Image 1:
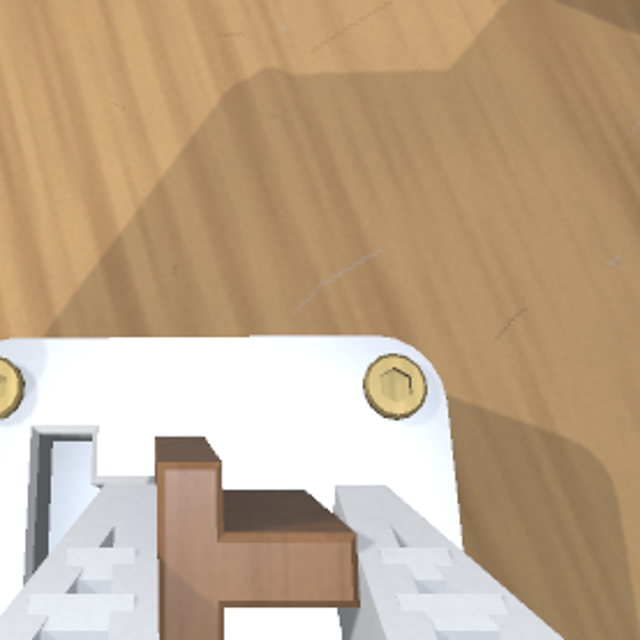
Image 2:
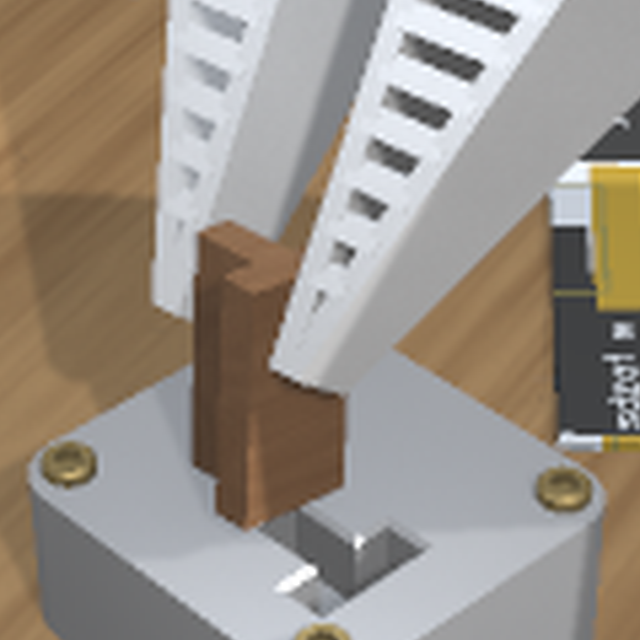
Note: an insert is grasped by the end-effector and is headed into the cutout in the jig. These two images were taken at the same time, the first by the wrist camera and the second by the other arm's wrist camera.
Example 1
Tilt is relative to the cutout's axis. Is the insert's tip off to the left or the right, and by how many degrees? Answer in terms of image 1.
The left, 5°
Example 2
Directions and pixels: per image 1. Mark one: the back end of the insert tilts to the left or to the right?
right
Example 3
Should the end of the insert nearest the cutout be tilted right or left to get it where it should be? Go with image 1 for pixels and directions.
right
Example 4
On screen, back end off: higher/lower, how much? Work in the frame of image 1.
Lower, 9°
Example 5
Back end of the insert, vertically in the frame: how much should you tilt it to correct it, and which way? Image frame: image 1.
9°, up
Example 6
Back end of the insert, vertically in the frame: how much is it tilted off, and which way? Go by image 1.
9°, down
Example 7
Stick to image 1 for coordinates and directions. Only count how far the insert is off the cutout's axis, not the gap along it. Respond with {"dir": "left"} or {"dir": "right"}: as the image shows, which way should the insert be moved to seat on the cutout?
{"dir": "left"}
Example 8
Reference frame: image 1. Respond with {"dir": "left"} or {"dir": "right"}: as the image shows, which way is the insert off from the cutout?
{"dir": "right"}
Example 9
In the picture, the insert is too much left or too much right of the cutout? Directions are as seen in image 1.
Too much right
